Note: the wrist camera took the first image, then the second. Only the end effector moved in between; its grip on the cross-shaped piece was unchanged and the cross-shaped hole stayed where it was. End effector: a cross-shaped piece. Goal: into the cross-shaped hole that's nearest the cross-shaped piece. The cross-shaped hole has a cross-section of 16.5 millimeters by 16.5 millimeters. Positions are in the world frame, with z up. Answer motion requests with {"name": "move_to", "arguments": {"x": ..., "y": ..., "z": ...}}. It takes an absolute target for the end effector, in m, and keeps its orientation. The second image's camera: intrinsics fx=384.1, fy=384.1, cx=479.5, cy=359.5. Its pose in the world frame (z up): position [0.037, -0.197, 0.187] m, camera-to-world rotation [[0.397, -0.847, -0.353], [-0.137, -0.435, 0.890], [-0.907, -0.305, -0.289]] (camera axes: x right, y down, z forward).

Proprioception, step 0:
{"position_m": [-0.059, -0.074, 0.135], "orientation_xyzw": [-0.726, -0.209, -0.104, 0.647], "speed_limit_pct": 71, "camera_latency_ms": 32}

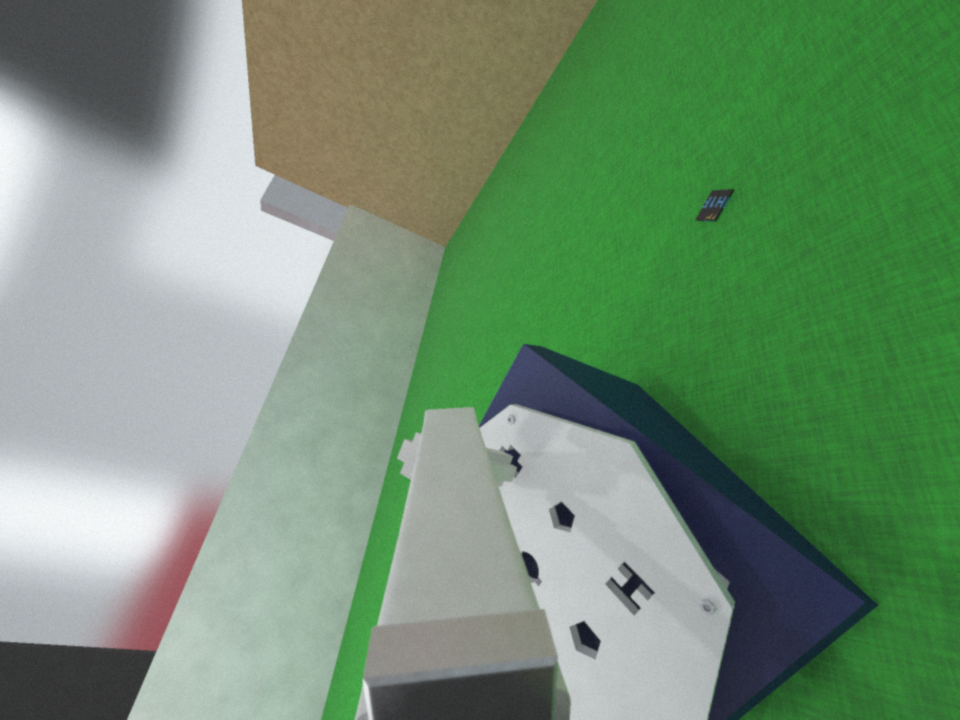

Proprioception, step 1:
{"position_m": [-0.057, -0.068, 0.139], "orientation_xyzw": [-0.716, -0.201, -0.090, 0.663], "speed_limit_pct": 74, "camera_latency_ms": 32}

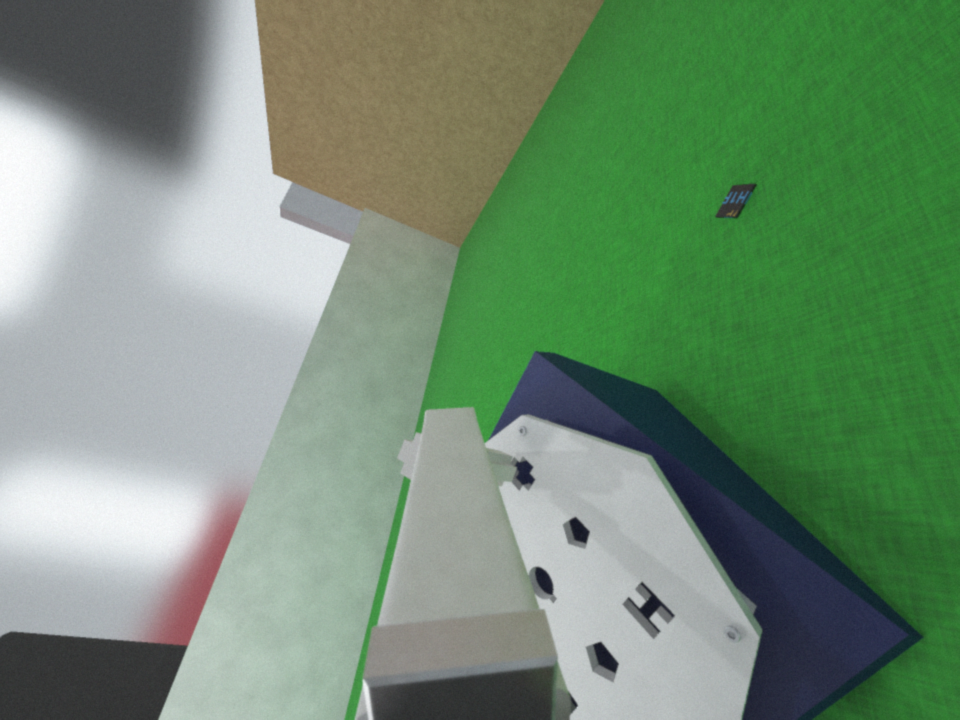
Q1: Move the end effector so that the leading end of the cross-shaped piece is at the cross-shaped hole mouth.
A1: {"name": "move_to", "arguments": {"x": -0.057, "y": -0.069, "z": 0.128}}
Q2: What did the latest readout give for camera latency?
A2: 32 ms
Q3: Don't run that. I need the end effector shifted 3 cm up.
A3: {"name": "move_to", "arguments": {"x": -0.057, "y": -0.068, "z": 0.169}}
